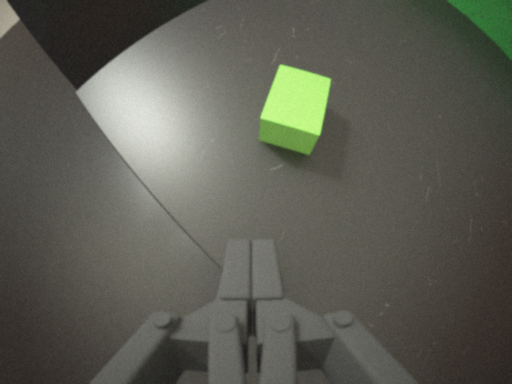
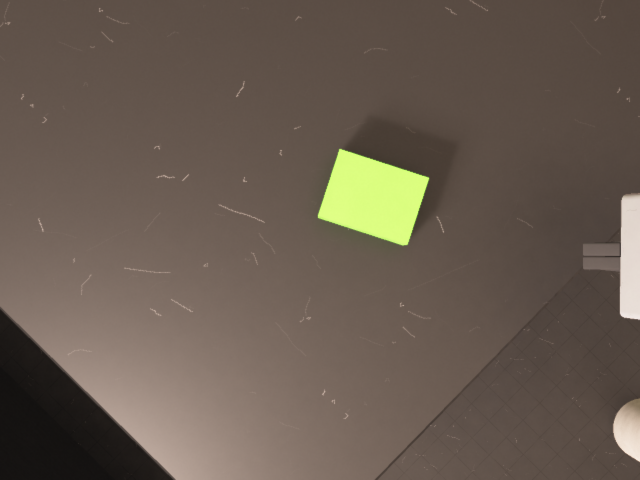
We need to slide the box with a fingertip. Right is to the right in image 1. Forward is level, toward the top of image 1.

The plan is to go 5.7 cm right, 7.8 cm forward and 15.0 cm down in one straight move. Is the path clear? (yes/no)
no
